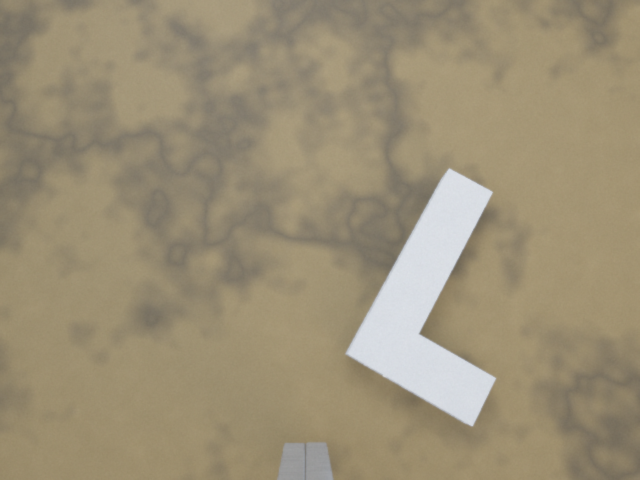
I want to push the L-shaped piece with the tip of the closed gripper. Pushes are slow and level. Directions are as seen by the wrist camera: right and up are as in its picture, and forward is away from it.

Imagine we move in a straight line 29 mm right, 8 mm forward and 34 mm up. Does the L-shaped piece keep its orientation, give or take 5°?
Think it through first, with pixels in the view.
The push goes from (305, 460) to (393, 345).
In the view, it goes mostly up.
The center of mass is at (425, 301).
The push's line passes through the center of mass.
Pushing up, through the center of mass, slides it with almost no turn.
Answer: Yes.
